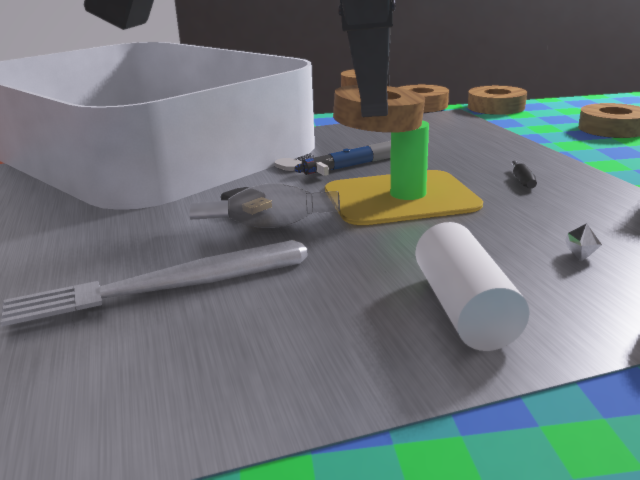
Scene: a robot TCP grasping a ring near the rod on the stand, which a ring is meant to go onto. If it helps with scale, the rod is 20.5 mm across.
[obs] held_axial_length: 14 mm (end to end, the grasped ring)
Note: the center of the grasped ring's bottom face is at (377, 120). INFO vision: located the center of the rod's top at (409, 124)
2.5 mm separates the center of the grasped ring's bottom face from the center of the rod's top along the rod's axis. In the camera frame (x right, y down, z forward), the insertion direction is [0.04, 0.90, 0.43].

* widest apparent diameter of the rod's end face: 38 px
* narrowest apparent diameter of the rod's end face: 10 px
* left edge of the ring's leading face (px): (333, 116)
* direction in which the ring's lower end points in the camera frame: [-0.06, 0.90, 0.43]
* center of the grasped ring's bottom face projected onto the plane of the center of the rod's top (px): (377, 124)
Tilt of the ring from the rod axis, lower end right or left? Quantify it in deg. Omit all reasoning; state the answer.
5.7 degrees left
